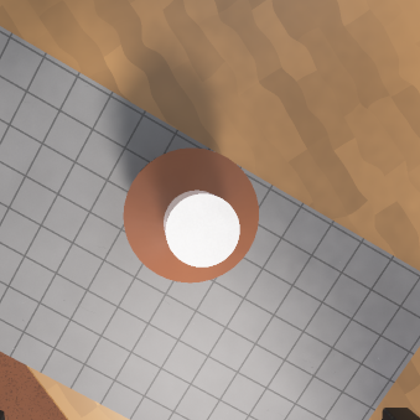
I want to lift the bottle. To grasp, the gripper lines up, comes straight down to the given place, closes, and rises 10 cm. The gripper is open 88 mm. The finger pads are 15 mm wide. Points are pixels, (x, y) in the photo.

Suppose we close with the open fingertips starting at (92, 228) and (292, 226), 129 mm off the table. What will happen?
It's held firmly, and lifts cleanly.
